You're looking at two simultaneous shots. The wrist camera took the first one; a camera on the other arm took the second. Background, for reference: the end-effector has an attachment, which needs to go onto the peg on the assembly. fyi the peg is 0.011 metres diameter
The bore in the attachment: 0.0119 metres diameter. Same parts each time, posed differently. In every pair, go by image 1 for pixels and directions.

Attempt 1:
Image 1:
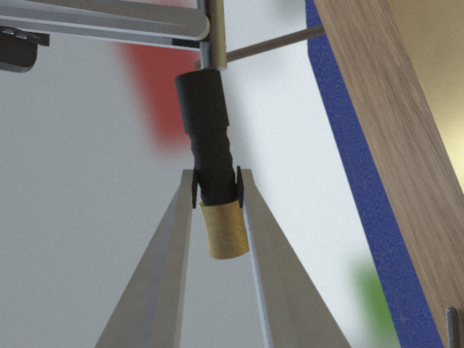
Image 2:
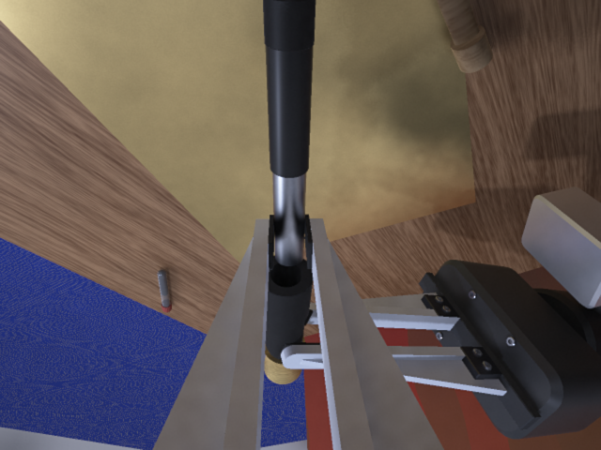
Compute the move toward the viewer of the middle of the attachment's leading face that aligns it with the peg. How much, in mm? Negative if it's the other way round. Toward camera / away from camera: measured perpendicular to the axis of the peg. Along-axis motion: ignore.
3

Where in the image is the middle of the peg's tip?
(214, 69)

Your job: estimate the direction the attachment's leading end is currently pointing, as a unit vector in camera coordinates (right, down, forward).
[-0.18, -0.97, -0.14]

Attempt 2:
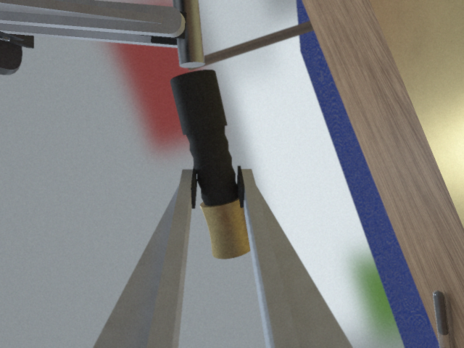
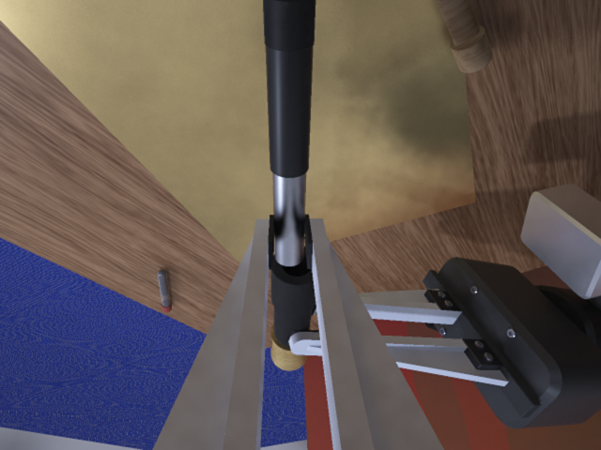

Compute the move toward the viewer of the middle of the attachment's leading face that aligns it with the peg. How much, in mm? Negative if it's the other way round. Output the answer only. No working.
-3

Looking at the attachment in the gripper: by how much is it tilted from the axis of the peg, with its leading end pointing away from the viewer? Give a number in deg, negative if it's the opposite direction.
0

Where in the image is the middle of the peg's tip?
(192, 65)

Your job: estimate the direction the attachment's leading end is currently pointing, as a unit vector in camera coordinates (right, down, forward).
[-0.22, -0.96, -0.16]

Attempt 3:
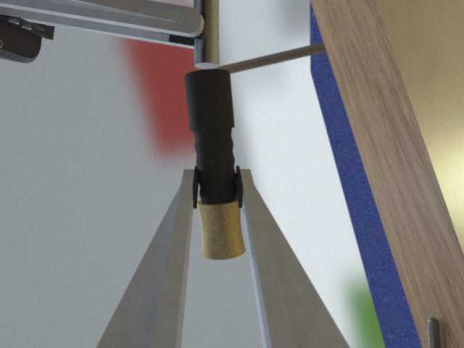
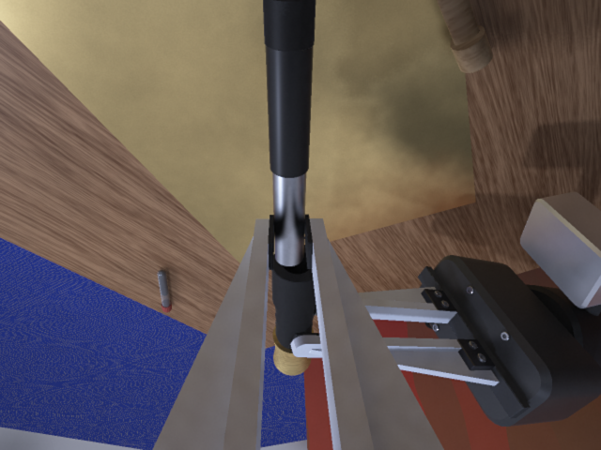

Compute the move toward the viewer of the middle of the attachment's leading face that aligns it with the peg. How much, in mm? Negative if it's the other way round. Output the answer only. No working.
-3

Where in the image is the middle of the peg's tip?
(206, 65)

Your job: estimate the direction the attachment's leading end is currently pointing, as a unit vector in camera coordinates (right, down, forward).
[-0.09, -0.99, -0.11]

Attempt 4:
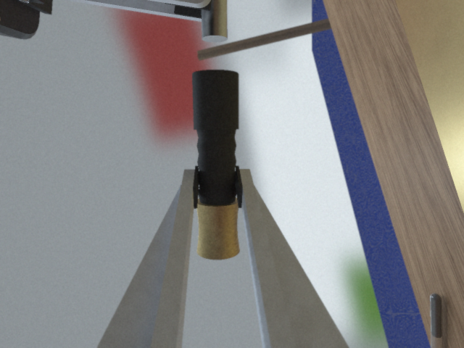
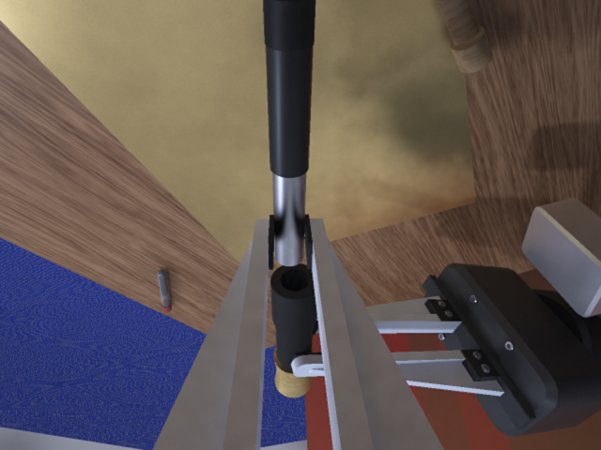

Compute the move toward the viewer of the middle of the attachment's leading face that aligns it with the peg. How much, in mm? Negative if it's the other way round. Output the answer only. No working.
-2

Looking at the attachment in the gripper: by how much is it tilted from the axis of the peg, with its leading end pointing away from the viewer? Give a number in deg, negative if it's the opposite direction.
0

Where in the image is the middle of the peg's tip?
(214, 39)

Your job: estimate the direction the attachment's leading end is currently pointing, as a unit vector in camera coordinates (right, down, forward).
[-0.01, -0.99, -0.16]
